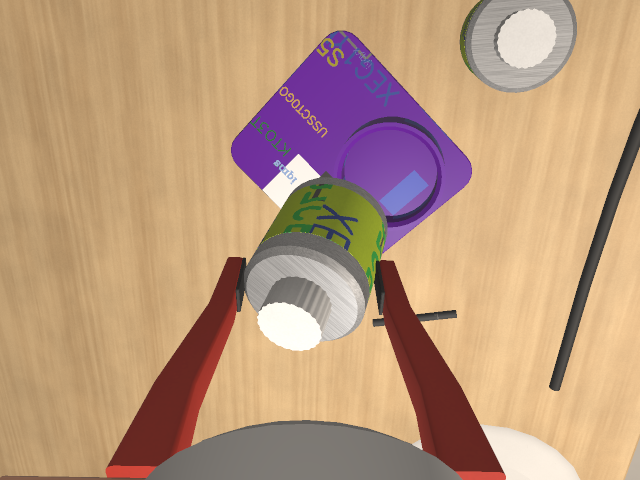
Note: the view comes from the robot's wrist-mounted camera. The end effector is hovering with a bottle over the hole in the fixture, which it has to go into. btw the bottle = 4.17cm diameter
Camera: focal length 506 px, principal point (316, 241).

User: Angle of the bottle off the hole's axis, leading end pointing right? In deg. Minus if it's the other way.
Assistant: 1
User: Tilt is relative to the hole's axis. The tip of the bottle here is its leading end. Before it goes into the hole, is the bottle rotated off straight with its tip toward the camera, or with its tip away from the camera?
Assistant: It's rotated with its tip toward the camera.
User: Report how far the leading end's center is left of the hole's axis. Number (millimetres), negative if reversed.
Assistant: 15.4
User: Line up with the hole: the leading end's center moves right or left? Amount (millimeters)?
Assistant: Right, 15.4 mm
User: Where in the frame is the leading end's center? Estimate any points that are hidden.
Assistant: (335, 221)
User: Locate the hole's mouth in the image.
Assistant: (388, 178)
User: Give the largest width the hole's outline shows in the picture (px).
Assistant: 97 px
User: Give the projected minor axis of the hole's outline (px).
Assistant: 93 px
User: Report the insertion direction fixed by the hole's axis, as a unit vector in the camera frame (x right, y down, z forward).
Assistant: [0.20, -0.38, 0.91]
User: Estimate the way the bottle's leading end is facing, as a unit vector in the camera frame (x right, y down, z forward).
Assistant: [0.28, -0.59, 0.76]
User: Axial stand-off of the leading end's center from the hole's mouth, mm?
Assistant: 67.6 mm
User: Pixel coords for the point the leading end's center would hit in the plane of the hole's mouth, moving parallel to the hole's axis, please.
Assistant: (356, 176)
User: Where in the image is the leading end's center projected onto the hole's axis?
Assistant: (376, 224)
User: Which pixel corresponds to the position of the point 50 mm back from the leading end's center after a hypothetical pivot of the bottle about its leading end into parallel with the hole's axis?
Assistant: (309, 277)
